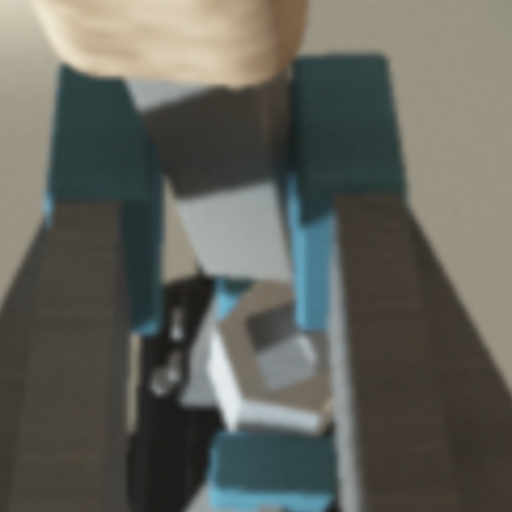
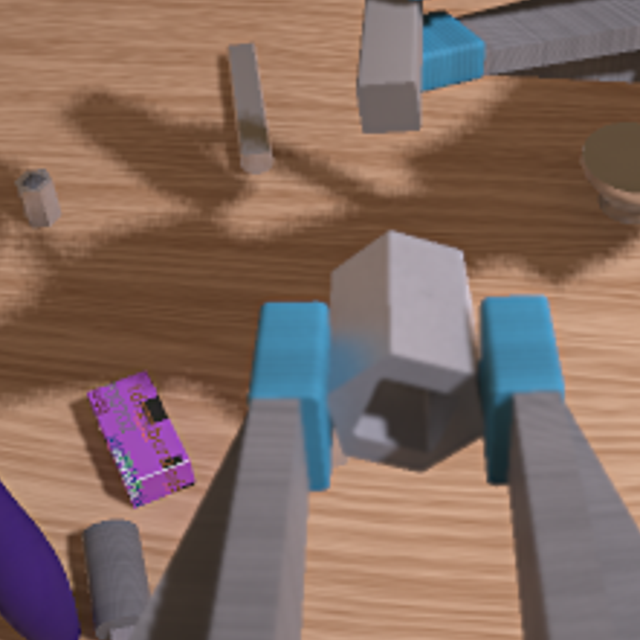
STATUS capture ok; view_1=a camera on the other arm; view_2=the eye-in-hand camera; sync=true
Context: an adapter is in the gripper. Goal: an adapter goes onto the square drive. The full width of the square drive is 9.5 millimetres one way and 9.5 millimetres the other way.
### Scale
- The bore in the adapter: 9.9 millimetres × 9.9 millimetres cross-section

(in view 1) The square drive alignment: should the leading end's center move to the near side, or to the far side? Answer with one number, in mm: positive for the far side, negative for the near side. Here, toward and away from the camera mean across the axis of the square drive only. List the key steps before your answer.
View 1: leading end at (293, 341), square drive at (254, 232)
View 2: leading end at (403, 289), square drive at (388, 108)
Let g be the gap along the axis, d the offset away from view 1's camera, and s the offset to the right in view 1
s ≈ 1.3 mm
In view 1 it looks 14.3 mm out along the axis: 0.28 g - 0.96 d + 0.01 s = 14.3
In view 2 it looks 23.6 mm out along the axis: 0.58 g - 0.14 d + 0.8 s = 23.6
Solving: g = 38.0 mm, d = -3.8 mm
So: 3.8
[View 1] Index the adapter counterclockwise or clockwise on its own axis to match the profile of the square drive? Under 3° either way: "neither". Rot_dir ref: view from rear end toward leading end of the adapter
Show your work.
Across its leading end, its midline runs from (227, 363) to (358, 320)
Matched to the square drive, that would run from (223, 333) to (362, 349)
So it's rolled about 25° clockwise
So: Counterclockwise
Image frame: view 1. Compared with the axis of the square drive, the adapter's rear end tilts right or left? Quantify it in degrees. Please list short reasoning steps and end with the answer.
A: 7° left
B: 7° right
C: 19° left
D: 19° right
Leading end at (293, 341)
20 mm back along its center line: (282, 378)
If it were straight, that would be at (300, 371)
The difference has a component of 19.0 px left
At about 7.47 px/mm, that's 19.0 / 7.47 = 2.5 mm
Its rear end leans asin(2.5 / 20) = 7° that way, so its leading end points right
So: A
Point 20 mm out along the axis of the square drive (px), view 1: (266, 280)
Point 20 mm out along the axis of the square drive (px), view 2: (383, 189)
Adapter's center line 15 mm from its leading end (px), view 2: (405, 365)
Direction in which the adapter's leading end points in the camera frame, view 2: [0.01, -0.50, 0.86]
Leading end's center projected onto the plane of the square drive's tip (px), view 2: (409, 119)
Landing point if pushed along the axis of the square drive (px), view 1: (275, 264)
